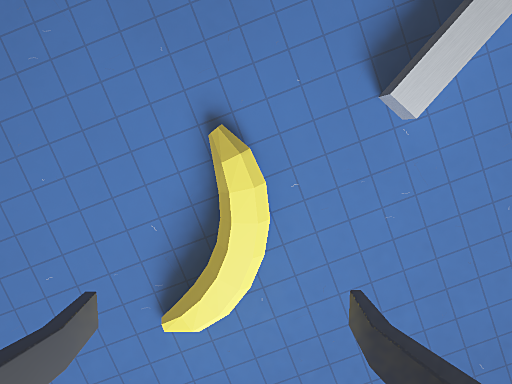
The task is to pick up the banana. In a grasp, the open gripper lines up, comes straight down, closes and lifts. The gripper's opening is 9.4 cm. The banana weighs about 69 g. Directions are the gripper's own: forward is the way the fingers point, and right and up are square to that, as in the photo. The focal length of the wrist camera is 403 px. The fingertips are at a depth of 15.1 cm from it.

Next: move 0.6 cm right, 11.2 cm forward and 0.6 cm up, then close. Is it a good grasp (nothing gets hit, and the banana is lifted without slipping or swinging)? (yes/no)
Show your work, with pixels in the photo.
Open fingertips: (170, 224) and (316, 224)
Their height above the table: 0.7 cm
Way in: clear.
The fingers overlap it by 2.0 cm from their tips.
Width at the pads: 3.2 cm
Once gripped, the pads press on it about 5° from head-on.
Weight: about 69 g
Center of mass: (228, 244), 1.8 cm horizontally from the middle of where it's gripped
The pads can hold that.
Answer: yes
